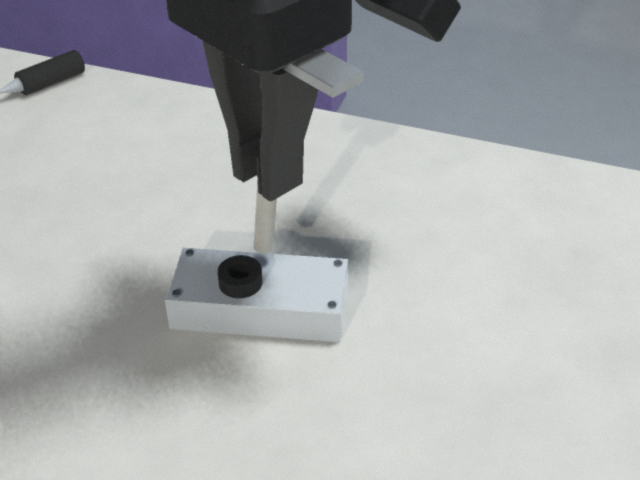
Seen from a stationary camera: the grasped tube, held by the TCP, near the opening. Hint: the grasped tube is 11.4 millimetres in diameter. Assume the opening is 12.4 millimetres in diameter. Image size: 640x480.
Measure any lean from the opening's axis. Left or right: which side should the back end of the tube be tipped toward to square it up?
Left
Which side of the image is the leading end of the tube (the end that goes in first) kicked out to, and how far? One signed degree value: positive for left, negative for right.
5.3°
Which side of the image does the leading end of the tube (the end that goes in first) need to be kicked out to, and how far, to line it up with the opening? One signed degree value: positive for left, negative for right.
-5.3°
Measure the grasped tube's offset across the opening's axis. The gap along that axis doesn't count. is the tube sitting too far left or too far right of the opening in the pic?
too far right
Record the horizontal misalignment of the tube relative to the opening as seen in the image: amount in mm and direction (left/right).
14 mm right
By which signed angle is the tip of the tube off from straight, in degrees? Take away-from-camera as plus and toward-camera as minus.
+4.0°
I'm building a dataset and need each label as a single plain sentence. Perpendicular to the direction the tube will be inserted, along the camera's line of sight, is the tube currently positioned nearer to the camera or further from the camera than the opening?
It is positioned further from the camera.
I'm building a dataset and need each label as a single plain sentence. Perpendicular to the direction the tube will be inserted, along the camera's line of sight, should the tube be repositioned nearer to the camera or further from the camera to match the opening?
It should be repositioned nearer to the camera.
